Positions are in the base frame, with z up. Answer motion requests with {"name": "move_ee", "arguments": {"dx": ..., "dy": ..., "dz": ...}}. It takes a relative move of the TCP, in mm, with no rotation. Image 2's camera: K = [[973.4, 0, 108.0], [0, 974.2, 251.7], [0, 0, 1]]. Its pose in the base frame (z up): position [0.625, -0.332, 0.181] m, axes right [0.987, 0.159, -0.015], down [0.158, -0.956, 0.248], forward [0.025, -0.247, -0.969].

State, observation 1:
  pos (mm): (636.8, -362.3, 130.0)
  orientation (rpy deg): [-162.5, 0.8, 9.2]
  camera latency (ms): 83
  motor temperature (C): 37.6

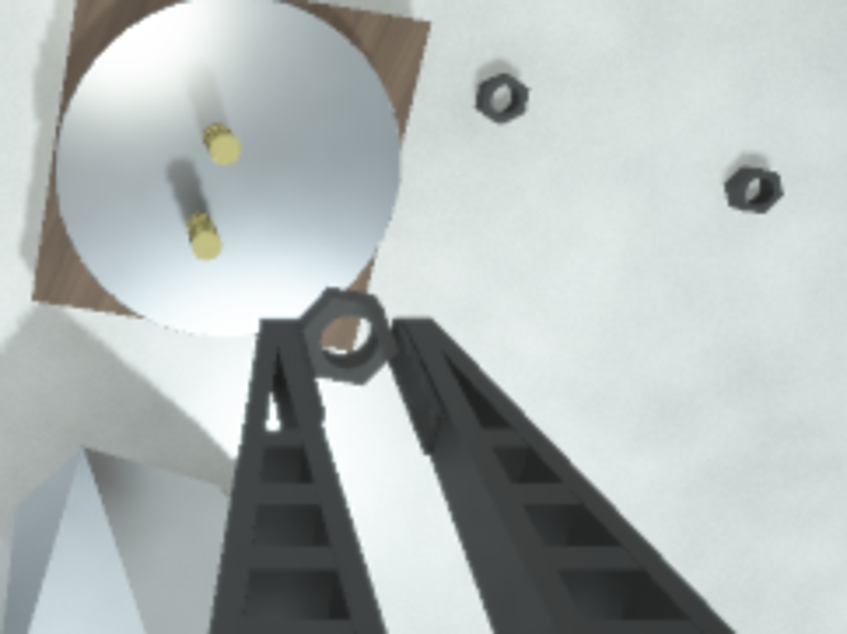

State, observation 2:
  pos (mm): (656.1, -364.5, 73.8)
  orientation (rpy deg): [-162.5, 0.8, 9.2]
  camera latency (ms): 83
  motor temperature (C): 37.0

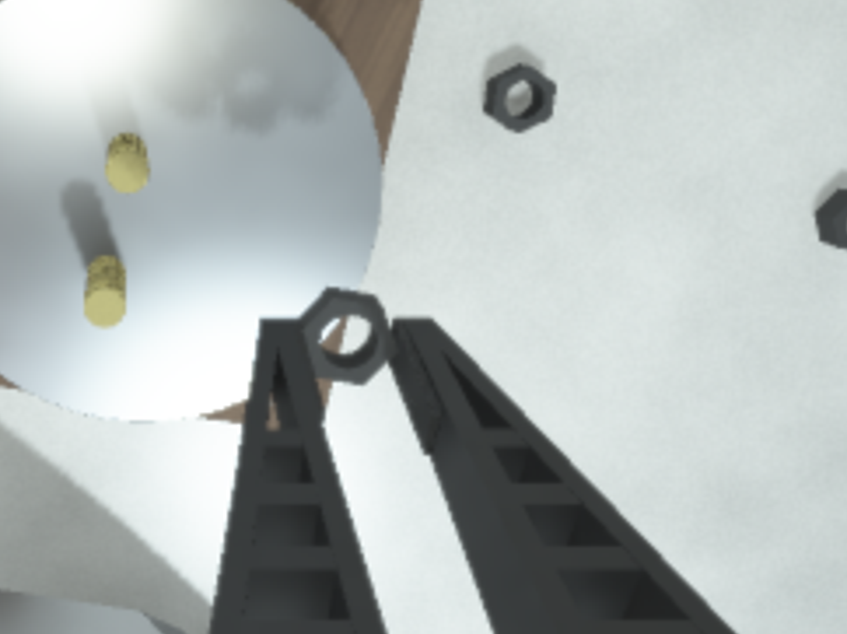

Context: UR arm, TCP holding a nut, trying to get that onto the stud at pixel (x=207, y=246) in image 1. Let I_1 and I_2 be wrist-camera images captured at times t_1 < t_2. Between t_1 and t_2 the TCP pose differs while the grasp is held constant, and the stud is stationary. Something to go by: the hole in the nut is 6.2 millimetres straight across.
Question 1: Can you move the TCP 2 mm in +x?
{"name": "move_ee", "arguments": {"dx": 2.0, "dy": 0.0, "dz": 0.0}}
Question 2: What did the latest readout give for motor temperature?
37.0 C
